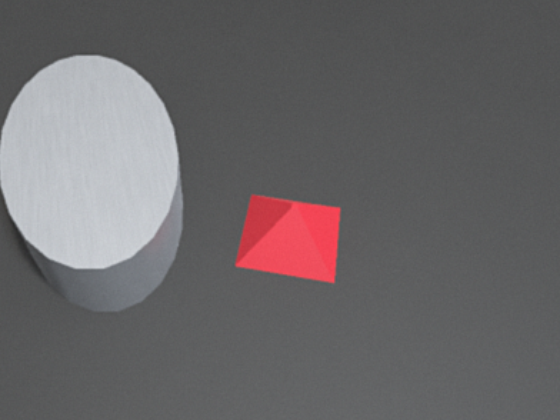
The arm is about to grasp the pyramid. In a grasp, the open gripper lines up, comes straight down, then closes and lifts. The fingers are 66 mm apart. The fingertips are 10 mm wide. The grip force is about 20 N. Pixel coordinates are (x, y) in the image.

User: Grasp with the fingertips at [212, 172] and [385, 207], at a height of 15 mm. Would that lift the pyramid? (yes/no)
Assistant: no
